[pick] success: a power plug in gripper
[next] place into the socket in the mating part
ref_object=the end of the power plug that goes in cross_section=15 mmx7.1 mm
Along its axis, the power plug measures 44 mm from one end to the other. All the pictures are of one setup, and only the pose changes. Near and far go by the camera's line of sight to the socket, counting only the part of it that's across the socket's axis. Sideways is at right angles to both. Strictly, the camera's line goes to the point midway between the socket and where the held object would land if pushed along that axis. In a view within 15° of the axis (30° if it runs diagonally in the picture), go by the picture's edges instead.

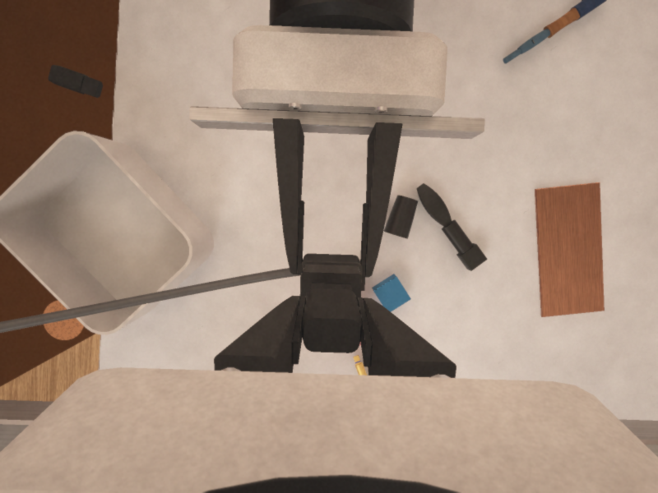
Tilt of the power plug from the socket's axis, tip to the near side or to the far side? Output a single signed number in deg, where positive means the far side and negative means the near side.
0
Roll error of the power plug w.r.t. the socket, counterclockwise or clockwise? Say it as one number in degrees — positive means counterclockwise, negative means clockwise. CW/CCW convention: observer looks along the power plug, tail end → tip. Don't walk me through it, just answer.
0
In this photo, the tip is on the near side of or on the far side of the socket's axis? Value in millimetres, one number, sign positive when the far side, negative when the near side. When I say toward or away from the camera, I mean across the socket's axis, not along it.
0.0
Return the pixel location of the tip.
[331, 292]

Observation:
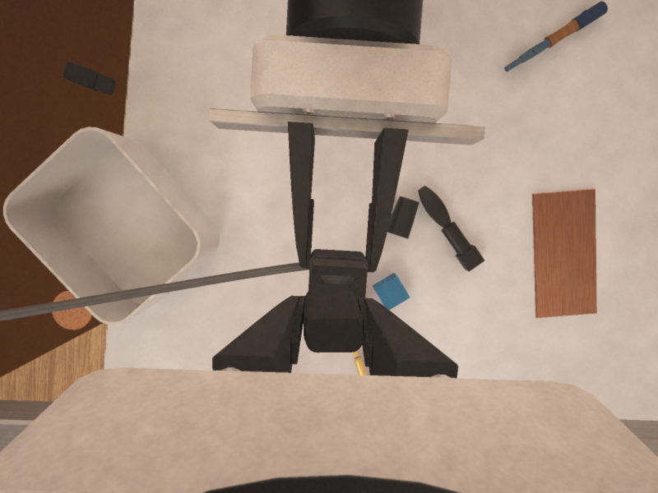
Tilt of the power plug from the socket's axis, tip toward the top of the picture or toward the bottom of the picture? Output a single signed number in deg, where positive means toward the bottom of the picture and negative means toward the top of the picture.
0
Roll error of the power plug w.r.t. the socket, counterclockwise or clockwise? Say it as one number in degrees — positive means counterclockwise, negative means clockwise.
+3
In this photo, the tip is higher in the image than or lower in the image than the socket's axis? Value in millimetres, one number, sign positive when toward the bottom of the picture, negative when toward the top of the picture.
0.0
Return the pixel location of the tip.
[328, 292]

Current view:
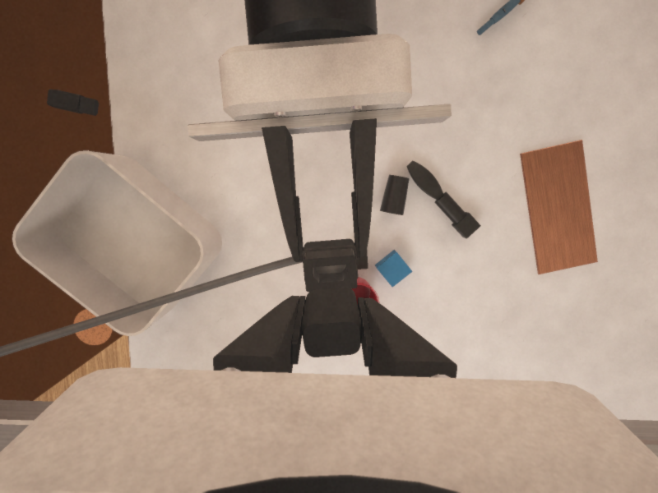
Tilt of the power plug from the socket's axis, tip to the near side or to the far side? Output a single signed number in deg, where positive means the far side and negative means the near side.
0
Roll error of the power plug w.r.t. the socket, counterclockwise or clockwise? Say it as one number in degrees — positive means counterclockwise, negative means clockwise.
0
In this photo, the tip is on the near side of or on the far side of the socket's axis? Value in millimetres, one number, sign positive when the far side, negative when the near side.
0.0
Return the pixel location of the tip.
[330, 290]

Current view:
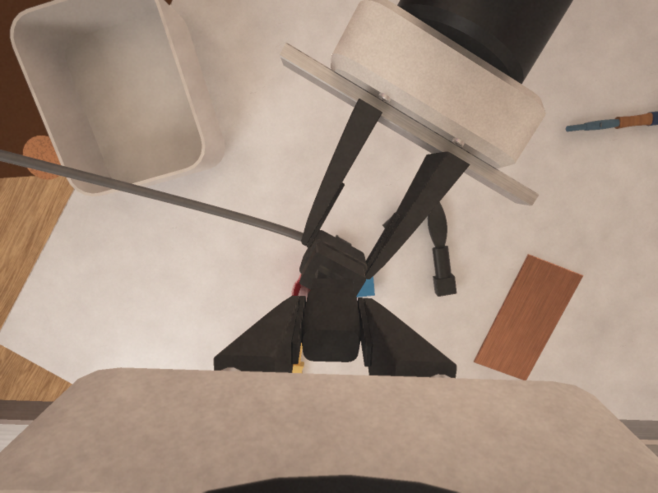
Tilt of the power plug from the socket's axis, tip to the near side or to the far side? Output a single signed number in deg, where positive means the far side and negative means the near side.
-1
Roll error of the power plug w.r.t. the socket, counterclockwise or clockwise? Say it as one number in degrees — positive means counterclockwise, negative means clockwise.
+28
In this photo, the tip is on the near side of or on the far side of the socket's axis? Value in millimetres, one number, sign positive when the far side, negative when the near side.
0.0
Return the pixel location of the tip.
[332, 287]

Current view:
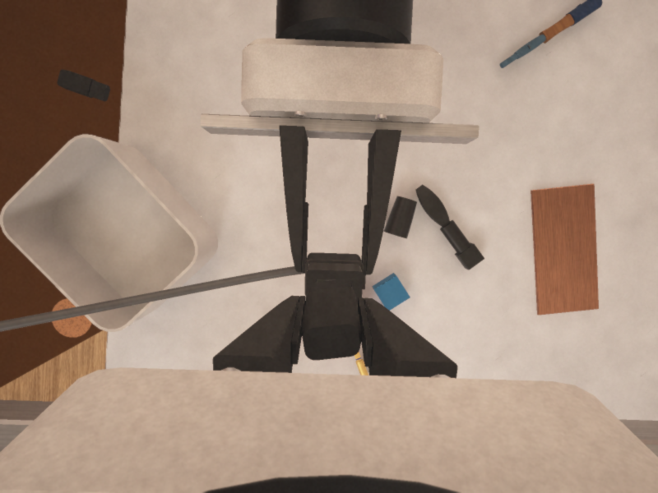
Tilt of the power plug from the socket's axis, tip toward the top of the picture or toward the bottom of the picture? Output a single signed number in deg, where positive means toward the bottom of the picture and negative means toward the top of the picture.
-4
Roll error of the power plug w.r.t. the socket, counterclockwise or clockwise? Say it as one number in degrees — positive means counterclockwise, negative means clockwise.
+9
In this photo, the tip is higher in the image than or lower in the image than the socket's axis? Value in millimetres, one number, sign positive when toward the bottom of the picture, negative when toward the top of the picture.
-2.7
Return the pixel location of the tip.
[331, 289]

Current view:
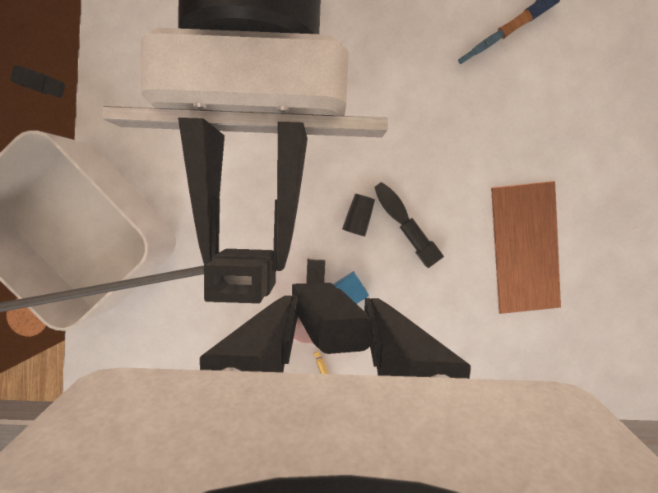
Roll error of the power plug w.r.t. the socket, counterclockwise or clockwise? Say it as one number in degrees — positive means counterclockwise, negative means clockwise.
0
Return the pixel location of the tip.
[311, 291]

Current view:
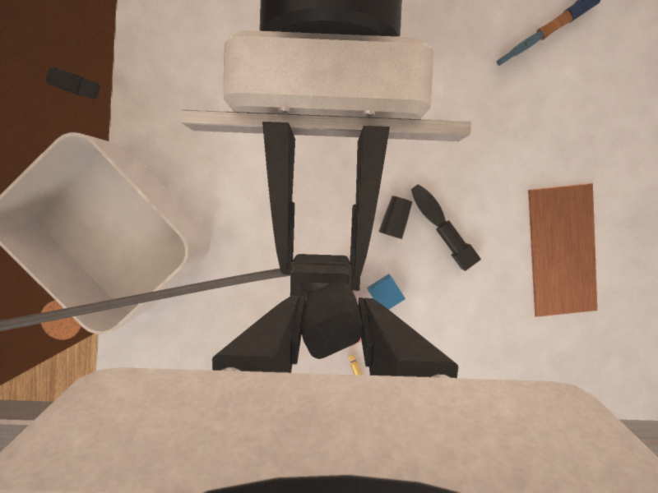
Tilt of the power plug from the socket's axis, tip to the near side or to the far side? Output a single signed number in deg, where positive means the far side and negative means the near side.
0
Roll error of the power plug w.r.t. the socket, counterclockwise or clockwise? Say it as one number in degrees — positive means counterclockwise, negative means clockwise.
+28
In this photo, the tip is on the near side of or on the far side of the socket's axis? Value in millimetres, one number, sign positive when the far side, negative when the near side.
-0.9
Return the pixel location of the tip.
[331, 292]

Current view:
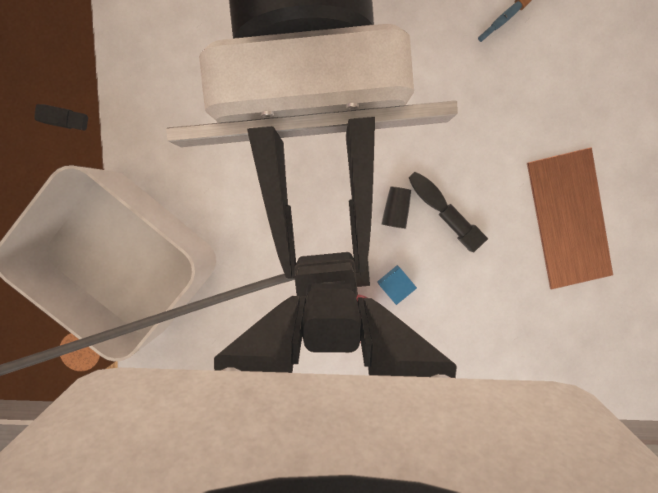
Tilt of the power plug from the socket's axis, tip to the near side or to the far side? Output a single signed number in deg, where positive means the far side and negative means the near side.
0
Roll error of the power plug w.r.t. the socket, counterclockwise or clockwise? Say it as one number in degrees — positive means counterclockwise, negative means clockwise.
-6
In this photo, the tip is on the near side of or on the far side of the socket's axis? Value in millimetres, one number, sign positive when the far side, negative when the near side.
-0.2
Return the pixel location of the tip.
[331, 292]
